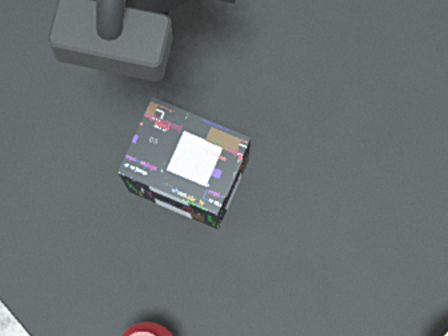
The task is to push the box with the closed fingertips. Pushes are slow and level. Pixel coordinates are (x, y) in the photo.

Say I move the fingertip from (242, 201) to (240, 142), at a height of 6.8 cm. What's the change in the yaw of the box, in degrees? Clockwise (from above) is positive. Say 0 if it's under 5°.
-15
